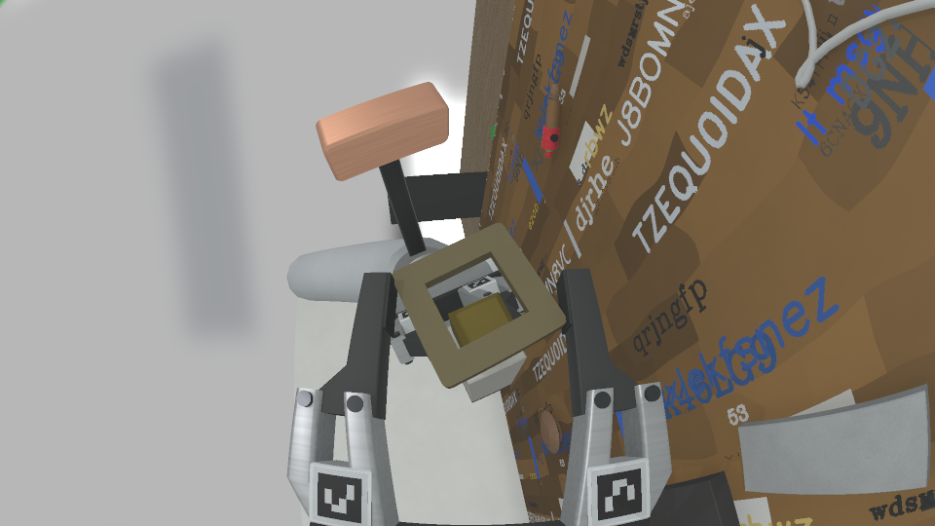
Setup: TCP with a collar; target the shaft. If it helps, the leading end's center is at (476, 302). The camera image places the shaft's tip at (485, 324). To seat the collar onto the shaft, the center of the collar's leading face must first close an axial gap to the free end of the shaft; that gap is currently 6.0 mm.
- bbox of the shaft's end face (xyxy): [455, 296, 516, 354]
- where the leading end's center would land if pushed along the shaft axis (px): (476, 309)
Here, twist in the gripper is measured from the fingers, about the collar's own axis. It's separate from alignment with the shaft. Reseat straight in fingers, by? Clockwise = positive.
+27°
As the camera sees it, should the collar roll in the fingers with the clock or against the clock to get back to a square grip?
with the clock
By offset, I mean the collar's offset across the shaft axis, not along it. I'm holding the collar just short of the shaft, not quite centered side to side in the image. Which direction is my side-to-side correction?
Rightward.
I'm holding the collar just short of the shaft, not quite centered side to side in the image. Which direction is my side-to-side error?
Leftward.
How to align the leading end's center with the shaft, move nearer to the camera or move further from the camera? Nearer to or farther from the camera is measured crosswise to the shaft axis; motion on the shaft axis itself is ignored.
nearer
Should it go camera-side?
Yes.
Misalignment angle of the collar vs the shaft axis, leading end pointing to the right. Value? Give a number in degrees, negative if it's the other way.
2
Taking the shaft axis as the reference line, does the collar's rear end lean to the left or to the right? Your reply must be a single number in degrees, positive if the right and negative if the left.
-2
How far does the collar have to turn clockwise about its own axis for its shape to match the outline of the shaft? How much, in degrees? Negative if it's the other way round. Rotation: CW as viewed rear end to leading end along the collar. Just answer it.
3
